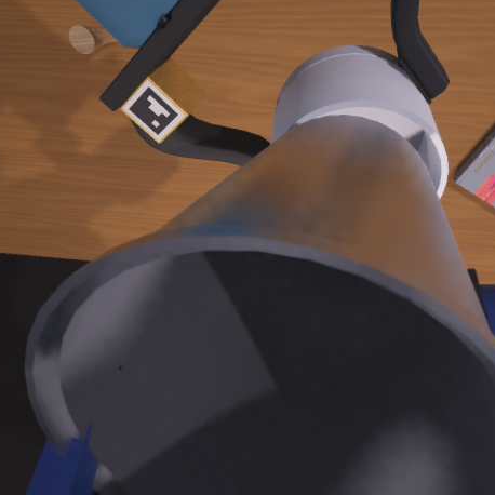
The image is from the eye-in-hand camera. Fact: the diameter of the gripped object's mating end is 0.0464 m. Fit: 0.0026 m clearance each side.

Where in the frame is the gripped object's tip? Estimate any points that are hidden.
(342, 205)
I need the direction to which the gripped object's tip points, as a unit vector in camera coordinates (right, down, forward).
[0.16, -0.47, 0.87]
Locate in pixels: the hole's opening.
(356, 184)
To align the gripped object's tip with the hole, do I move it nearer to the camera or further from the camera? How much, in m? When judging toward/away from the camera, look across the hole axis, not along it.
0.0091 m further
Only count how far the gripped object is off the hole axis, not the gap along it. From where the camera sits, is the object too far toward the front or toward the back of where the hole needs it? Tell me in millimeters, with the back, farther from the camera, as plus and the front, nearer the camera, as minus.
-9.1 mm
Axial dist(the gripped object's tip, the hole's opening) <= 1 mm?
no
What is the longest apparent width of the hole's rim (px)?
170
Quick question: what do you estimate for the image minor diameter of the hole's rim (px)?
133
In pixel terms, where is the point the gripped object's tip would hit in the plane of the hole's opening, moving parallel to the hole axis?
(339, 161)
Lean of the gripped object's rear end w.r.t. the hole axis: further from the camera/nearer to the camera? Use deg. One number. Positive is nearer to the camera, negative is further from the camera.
+18
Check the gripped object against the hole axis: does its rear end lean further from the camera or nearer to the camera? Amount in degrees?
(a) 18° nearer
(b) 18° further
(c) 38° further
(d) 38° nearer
a
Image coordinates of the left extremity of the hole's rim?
(273, 191)
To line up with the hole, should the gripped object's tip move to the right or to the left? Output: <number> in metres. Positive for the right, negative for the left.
+0.0044
